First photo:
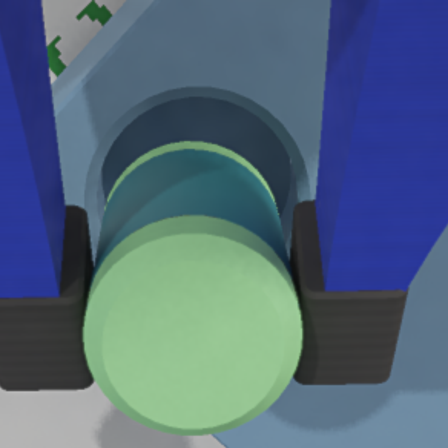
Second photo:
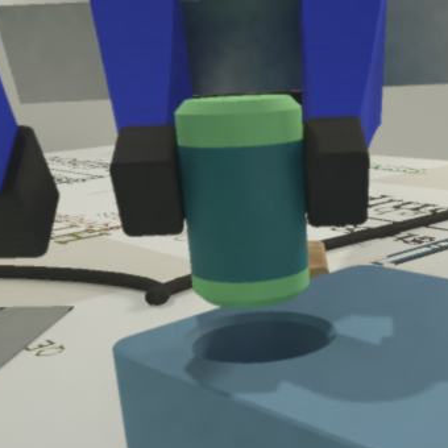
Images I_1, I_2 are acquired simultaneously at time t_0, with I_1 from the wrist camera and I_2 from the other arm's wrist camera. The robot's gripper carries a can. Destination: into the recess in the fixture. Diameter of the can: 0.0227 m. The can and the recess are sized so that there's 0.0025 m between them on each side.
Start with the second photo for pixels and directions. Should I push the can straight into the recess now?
Yes. It's lined up and straight, so push it straight in.
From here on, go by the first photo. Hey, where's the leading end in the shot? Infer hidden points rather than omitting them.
(190, 227)
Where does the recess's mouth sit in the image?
(197, 206)
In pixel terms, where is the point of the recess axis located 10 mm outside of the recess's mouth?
(198, 232)
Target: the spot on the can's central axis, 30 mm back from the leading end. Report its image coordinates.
(192, 323)
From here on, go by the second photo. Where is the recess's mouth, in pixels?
(259, 334)
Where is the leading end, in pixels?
(252, 294)
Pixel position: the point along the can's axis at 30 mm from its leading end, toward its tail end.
(240, 135)
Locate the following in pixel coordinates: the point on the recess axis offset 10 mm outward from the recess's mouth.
(256, 286)
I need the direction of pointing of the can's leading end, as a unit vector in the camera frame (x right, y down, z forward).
[0.04, 0.93, 0.37]
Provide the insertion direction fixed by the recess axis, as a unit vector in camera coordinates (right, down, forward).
[0.04, 0.93, 0.37]
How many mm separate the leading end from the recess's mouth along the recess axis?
8.5 mm
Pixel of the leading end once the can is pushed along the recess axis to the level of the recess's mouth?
(255, 334)
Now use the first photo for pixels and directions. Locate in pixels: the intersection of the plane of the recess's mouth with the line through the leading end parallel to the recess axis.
(190, 205)
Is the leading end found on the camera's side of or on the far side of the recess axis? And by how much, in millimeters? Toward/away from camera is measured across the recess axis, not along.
Camera's side, 0.1 mm
